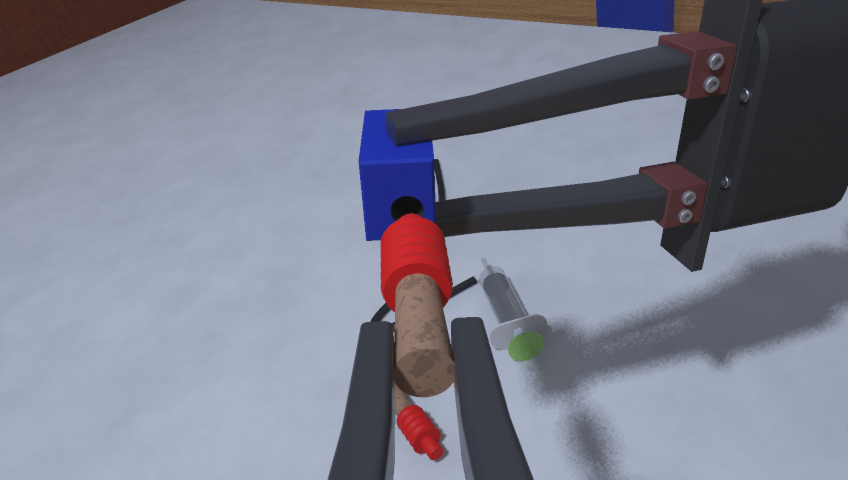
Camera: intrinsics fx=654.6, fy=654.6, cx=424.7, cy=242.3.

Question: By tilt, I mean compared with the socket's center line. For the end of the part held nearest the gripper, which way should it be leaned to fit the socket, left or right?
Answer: left

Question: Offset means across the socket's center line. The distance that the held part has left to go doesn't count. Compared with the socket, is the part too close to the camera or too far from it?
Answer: Too close

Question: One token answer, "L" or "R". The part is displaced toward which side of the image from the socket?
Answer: R

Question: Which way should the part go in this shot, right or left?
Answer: It should go left.
